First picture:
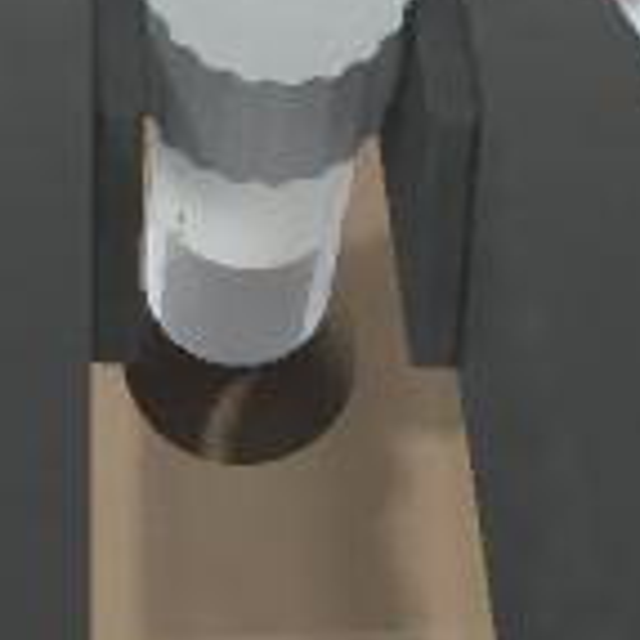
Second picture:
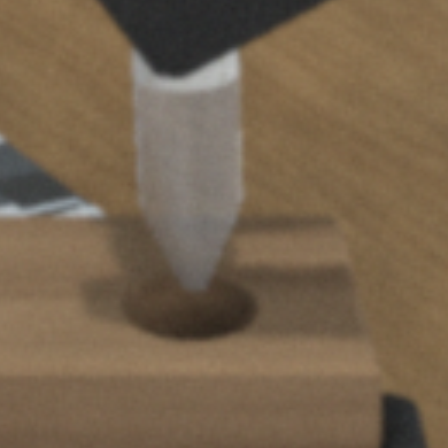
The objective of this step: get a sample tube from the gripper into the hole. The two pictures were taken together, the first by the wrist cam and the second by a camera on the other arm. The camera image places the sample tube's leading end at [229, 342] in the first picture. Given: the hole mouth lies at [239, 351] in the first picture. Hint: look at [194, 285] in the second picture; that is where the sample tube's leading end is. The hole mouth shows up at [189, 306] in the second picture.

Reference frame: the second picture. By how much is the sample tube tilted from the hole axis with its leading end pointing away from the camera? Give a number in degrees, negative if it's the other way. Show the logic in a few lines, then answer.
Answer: Leading end at [194, 285]
10 mm back along its center line: [190, 184]
If it were straight, that would be at [195, 185]
The difference has a component of 0.5 px away from the camera
At about 4.53 px/mm, that's 0.5 / 4.53 = 0.1 mm
Its tail end leans asin(0.1 / 10) = 1° that way, so its leading end points towards the camera
=> -1

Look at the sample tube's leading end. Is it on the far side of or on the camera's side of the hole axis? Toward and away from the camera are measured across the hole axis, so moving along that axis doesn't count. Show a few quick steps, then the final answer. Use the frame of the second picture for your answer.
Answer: The second picture: leading end at [194, 285], hole at [189, 306]
The first picture: leading end at [229, 342], hole at [239, 351]
Let g be the gap along the axis, d the offset away from the second picture's camera, and s the offset to the right in the second picture
s ≈ 0.4 mm
In the second picture it looks 1.9 mm out along the axis: 0.88 g + 0.47 d = 1.9
In the first picture it looks -0.6 mm across the axis (right is positive): 0.99 d + 0.13 s = -0.6
Solving: g = 2.5 mm, d = -0.7 mm
=> camera's side

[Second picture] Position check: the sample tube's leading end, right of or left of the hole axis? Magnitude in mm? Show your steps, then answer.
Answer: Leading end at [194, 285], hole at [189, 306]
Gap along the axis ≈ 2.5 mm
Pushed straight in, it lands at [194, 310]
Its miss has a component of 4.5 px right
Scale that way ≈ 10.63 px/mm
Offset = 4.5 / 10.63 = 0.4 mm
=> 0.4 mm right
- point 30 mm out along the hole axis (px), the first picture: [266, 132]
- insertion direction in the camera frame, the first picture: [-0.02, 0.44, 0.90]
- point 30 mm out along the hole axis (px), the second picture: [191, 2]
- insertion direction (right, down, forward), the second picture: [0.00, 0.98, 0.20]
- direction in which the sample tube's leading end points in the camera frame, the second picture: [0.04, 0.98, 0.19]
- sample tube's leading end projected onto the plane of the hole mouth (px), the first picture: [227, 359]

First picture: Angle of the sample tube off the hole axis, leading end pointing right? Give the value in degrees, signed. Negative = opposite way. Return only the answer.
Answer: 0
